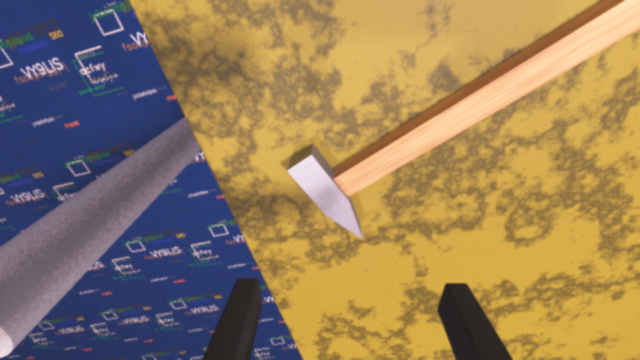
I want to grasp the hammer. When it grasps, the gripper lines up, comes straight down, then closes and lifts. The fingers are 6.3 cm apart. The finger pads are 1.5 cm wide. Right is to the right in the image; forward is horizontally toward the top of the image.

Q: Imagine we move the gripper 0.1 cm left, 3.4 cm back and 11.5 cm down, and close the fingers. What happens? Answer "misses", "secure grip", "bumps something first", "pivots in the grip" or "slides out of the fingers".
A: secure grip
